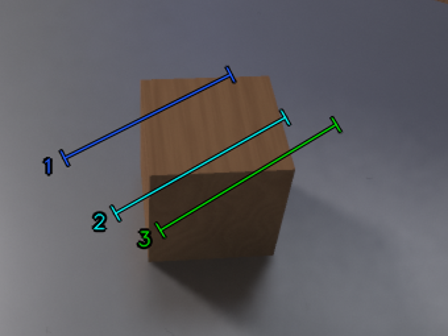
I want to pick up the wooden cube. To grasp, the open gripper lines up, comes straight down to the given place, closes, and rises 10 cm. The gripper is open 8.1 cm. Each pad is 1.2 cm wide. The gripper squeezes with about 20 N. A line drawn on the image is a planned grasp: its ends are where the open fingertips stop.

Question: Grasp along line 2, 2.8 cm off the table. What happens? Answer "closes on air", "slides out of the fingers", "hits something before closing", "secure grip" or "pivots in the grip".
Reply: secure grip
